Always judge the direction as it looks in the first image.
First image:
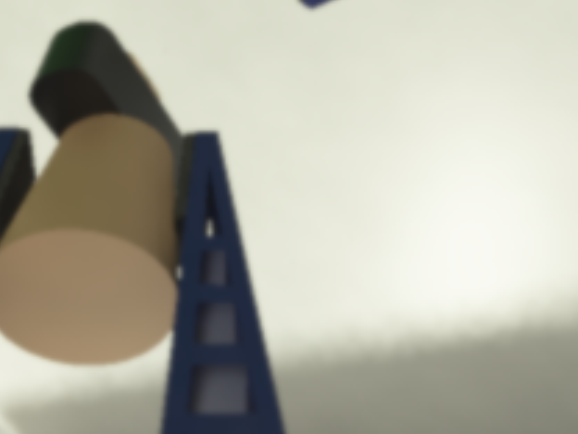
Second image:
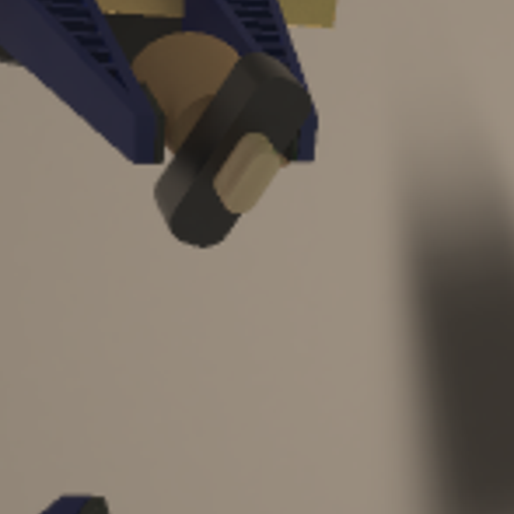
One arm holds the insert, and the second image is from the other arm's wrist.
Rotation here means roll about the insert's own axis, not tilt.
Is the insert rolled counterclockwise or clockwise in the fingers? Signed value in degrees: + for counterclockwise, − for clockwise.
28
